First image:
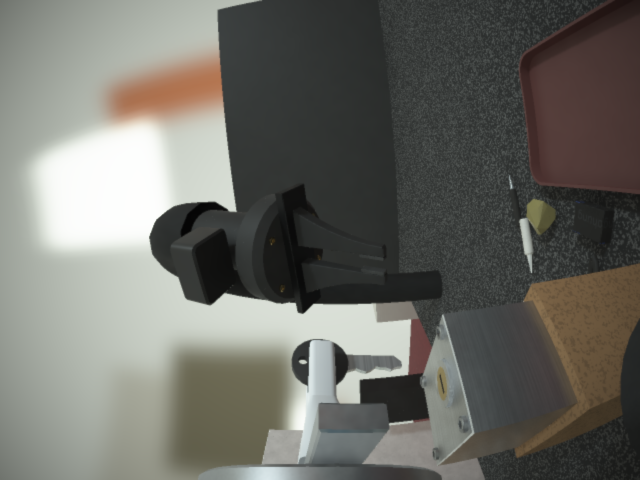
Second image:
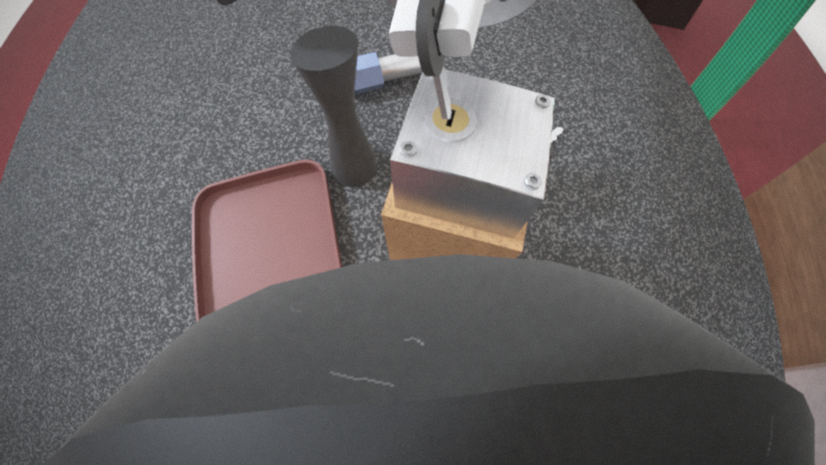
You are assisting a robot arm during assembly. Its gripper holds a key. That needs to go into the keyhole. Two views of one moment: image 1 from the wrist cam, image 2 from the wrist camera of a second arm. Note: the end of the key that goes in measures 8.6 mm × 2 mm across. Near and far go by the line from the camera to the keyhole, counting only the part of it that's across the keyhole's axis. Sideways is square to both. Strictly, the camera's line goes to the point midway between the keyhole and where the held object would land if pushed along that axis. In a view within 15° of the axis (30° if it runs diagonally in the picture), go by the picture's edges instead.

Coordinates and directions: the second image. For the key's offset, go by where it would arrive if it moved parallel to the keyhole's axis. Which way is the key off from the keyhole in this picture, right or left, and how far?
Left, 1.2 mm
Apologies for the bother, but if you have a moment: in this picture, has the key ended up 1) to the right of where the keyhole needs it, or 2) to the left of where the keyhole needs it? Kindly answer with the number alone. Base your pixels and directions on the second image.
2
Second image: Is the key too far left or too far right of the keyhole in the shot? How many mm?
Left, 1.2 mm
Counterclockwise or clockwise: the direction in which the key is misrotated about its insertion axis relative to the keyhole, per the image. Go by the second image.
counterclockwise
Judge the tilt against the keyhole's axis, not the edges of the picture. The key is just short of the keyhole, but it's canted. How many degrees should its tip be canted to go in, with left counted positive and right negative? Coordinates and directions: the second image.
+11.8°
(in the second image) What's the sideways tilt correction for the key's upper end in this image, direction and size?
Right, 11.8°
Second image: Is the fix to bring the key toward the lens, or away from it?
Away from the lens, 11.4 mm.
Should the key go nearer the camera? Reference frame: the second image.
No
